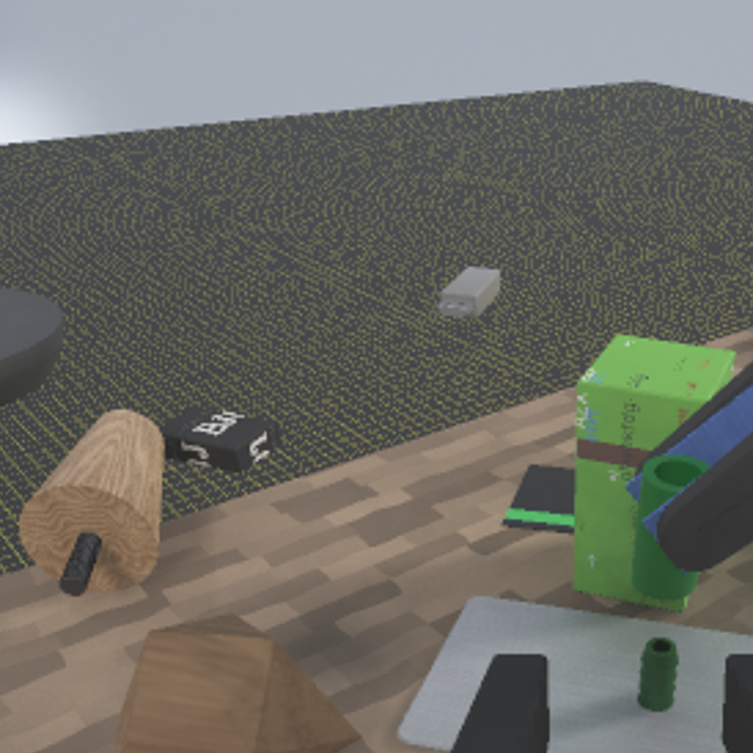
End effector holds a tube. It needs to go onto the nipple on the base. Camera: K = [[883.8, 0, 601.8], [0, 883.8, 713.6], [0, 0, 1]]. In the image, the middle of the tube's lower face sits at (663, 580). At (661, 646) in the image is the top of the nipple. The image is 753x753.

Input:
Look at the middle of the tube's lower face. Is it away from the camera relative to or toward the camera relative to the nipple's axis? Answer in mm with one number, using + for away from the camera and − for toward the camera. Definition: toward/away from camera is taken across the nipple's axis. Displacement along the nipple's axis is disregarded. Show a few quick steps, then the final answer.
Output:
Bottom at (663, 580), nipple at (661, 646)
Gap along the axis ≈ 19.9 mm
Pushed straight on, it lands at (656, 652)
Its miss has a component of 6.0 px toward the camera
Scale that way ≈ 2.67 px/mm
Offset = 6.0 / 2.67 = 2.2 mm
So: -2.2
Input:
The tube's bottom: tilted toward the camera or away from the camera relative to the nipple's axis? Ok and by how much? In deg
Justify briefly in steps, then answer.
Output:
If it were straight, the tube would be seen about 56° from end-on
It's seen about 53° from end-on
Its top leans 56 - 53 = 3° toward the camera, so its bottom points away from the camera
So: away, 3°
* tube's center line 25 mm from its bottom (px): (678, 478)
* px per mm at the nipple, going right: 4.3
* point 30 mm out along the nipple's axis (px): (672, 534)
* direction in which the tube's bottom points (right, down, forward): [-0.07, 0.70, 0.72]
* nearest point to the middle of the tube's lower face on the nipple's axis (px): (668, 575)
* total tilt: 3°
